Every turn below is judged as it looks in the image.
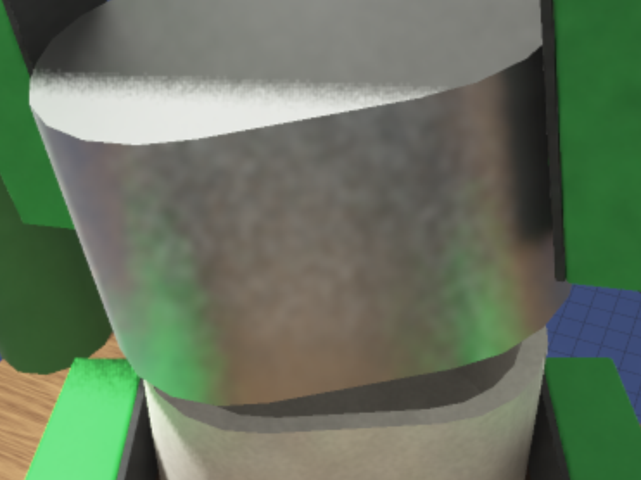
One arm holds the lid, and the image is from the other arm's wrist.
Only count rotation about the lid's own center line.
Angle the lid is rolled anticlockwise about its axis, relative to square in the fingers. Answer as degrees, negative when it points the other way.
25.1

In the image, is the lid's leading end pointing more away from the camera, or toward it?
Away

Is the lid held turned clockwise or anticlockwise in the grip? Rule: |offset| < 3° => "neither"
Anticlockwise
